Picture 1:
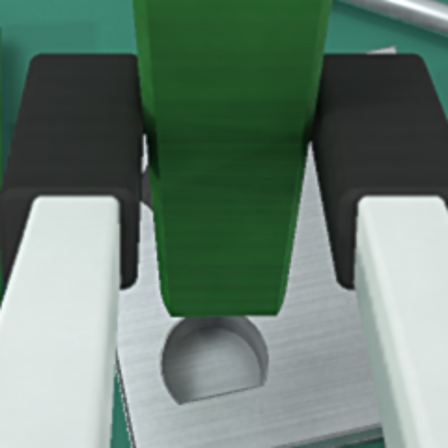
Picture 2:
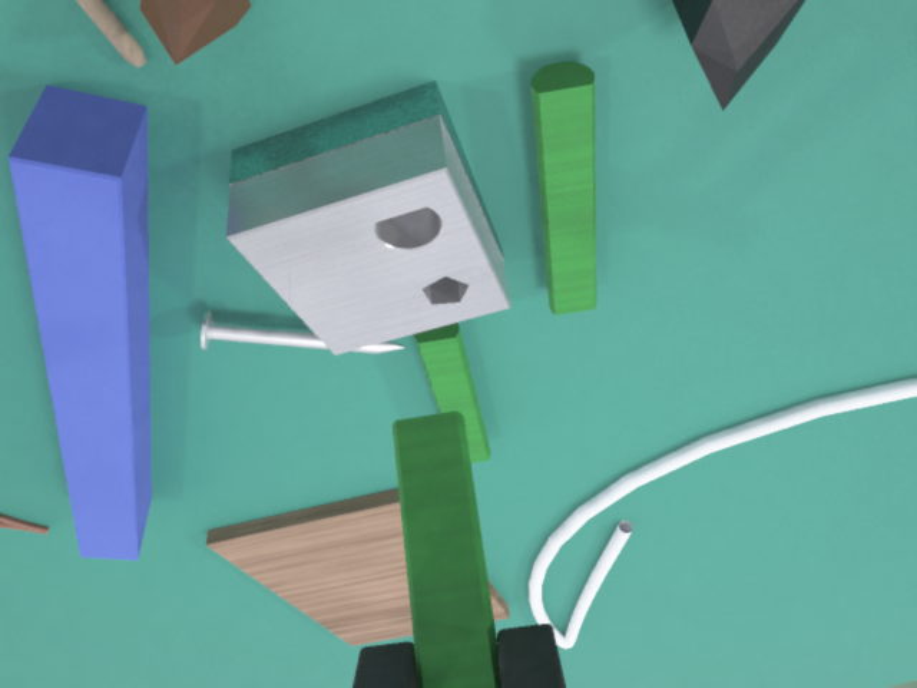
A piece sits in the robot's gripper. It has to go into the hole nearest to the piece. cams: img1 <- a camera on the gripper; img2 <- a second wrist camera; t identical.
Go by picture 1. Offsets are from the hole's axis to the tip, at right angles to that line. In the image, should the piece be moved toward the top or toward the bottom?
Bottom
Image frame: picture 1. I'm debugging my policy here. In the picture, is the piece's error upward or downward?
Upward
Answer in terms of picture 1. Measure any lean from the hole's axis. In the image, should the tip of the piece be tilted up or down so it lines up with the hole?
up
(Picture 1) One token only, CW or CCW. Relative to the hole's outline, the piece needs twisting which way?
CCW
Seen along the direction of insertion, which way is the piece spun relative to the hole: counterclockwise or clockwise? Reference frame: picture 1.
It's spun clockwise.
